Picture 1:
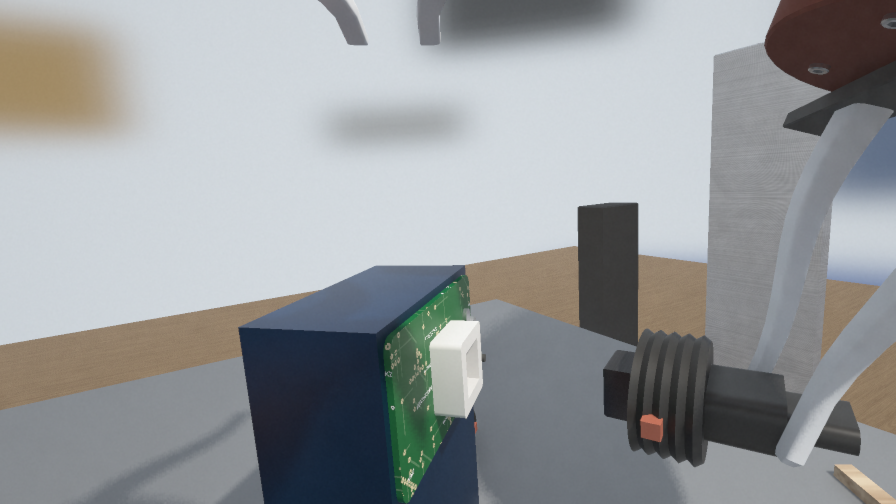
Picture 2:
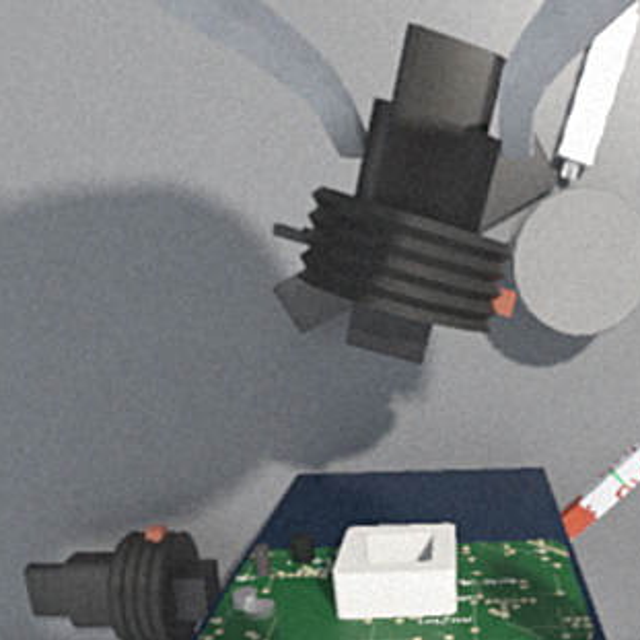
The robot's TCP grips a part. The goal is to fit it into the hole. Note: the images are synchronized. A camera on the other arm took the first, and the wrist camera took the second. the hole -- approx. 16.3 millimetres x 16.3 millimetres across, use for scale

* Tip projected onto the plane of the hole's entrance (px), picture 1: (473, 372)
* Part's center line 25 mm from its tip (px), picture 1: (696, 397)
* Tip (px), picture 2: (386, 348)
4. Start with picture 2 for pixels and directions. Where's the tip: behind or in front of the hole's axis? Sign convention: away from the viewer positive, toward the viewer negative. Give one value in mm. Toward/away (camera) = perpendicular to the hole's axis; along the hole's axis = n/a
2
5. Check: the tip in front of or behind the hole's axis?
Behind
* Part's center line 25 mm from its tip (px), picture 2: (414, 230)
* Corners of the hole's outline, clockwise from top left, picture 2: (367, 534), (434, 532), (432, 561), (358, 563)
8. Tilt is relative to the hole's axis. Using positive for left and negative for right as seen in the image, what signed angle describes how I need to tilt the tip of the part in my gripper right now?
-16°
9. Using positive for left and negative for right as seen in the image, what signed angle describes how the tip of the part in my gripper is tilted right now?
16°
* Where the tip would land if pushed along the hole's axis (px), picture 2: (399, 544)
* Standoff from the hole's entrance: 46 mm
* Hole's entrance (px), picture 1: (472, 367)
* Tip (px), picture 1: (609, 381)
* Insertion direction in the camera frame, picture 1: [-0.95, 0.01, 0.30]
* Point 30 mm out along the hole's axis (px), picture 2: (390, 423)
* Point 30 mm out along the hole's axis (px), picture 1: (559, 372)
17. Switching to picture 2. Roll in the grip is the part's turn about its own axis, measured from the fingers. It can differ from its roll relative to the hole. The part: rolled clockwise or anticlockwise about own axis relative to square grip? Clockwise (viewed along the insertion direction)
Anticlockwise
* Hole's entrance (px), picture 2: (398, 547)
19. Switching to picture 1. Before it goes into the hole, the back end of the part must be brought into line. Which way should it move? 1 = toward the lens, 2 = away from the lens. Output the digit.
2
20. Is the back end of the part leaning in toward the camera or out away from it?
toward
